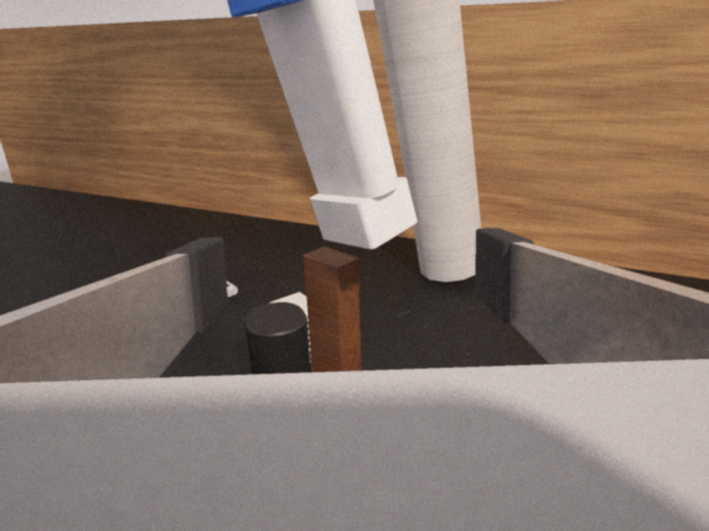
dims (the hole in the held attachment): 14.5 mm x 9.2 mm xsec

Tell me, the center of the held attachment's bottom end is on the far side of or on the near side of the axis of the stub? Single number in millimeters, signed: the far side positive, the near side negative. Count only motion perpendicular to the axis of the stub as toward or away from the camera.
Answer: -11
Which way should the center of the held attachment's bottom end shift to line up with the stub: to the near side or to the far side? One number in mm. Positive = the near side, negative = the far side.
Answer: -11
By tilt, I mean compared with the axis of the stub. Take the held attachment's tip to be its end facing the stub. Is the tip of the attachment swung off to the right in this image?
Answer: Yes.
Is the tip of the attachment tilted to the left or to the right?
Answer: The tip is tilted to the right.
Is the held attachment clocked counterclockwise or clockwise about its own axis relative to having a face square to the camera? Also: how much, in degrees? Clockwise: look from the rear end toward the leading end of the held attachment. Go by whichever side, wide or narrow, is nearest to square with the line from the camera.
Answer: Counterclockwise, 35.0°
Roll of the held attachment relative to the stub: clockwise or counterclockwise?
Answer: Clockwise
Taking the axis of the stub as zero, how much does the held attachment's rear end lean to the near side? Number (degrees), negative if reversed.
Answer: -0.4
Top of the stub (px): (330, 256)
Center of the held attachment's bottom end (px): (369, 231)
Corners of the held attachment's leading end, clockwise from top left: (322, 239), (366, 215), (419, 222), (372, 250)
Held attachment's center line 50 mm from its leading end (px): (309, 30)
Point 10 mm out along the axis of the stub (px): (328, 224)
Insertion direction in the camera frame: [0.03, 0.91, 0.42]
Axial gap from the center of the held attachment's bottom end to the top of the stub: 12 mm
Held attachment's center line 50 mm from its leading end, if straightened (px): (365, 20)
